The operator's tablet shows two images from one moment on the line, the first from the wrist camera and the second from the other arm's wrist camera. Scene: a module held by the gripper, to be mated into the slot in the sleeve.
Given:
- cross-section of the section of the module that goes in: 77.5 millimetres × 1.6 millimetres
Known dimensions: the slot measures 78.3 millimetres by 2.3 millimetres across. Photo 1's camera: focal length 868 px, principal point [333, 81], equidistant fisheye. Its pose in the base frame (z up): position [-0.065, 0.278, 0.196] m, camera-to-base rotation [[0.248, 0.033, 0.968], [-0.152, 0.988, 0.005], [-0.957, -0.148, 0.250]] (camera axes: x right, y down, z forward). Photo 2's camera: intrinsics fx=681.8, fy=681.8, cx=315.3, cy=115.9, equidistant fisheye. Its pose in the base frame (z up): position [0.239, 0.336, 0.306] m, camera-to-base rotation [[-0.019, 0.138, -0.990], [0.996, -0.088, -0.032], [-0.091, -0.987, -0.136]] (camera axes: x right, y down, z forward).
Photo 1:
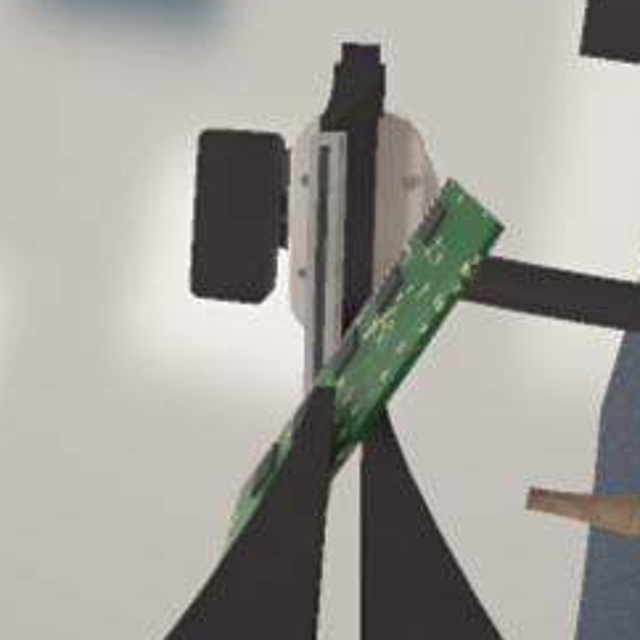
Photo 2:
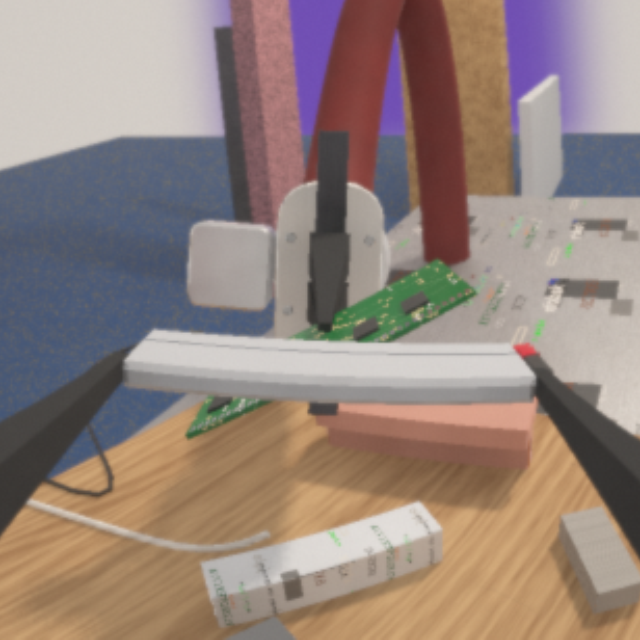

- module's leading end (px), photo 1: [345, 342]
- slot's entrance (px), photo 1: [318, 337]
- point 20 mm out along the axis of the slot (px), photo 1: [307, 367]
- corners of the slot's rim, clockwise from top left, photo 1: [318, 150], [329, 151], [319, 502], [308, 502]
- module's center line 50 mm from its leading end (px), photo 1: [339, 440]
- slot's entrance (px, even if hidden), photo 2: [330, 353]
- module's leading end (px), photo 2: [328, 371]
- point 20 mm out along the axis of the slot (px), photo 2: [331, 329]
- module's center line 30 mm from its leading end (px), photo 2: [329, 340]
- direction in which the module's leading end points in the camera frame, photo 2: [-0.03, -0.08, -1.00]
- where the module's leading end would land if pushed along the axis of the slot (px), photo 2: [328, 376]
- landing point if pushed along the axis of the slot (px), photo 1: [346, 336]

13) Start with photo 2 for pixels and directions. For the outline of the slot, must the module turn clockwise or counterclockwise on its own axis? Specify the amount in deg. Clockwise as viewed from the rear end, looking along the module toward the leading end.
counterclockwise, 30.5°

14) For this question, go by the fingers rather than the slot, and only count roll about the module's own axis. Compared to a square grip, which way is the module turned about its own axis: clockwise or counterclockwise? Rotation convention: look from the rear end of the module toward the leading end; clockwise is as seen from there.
clockwise

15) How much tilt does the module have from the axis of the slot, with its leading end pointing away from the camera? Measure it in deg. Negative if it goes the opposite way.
-3.3

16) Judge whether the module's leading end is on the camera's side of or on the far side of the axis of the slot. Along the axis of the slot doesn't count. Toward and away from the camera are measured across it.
far side
